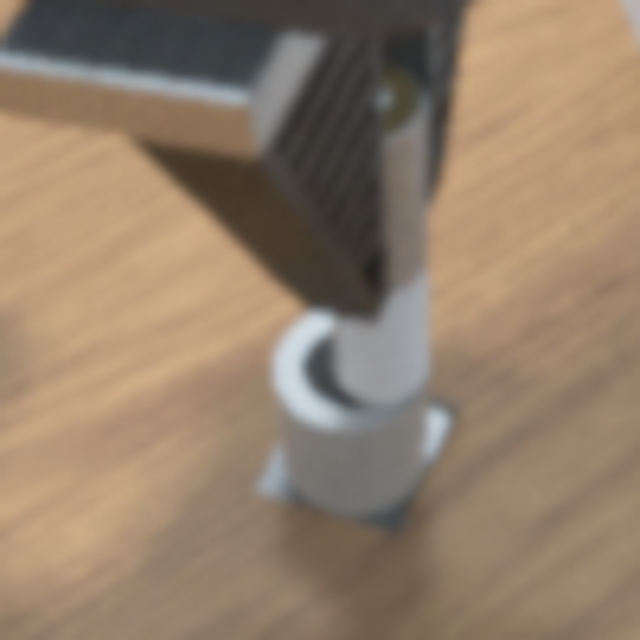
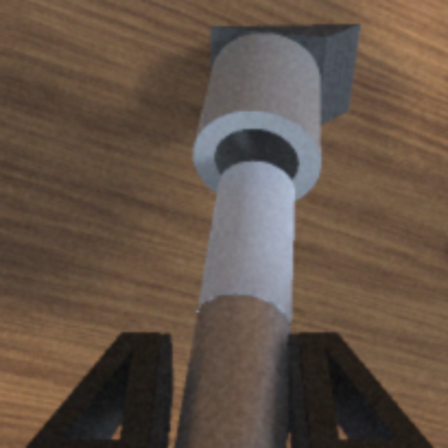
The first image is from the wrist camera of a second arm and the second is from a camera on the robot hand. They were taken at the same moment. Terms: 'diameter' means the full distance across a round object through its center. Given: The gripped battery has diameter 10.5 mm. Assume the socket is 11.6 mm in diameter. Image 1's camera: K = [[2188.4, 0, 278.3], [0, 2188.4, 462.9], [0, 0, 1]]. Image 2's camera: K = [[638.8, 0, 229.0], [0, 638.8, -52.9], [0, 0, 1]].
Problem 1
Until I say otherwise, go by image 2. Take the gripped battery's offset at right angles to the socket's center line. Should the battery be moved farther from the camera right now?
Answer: No
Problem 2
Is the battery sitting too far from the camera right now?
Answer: Yes
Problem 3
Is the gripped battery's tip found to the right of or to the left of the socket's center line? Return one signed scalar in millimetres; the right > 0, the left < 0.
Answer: 0.4
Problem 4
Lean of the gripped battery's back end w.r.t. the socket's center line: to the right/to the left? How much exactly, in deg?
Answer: 0°
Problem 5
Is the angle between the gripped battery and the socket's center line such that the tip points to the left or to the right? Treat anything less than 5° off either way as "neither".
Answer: neither
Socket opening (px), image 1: x=351, y=366
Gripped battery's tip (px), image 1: x=382, y=367
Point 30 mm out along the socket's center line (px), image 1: x=345, y=198
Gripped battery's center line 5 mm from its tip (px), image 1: x=381, y=341
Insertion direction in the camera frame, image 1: [0.05, 0.54, 0.84]
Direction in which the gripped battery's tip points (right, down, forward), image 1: [0.06, 0.55, 0.83]
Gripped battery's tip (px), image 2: x=256, y=188
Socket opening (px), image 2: x=256, y=161
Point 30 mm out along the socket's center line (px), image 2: x=230, y=394
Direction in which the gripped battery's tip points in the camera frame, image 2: [0.11, -0.42, 0.90]
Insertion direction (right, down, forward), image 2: [0.12, -0.44, 0.89]
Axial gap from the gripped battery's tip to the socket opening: 1.3 mm
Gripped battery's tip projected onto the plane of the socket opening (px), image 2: x=257, y=181
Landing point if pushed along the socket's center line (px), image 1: x=382, y=373
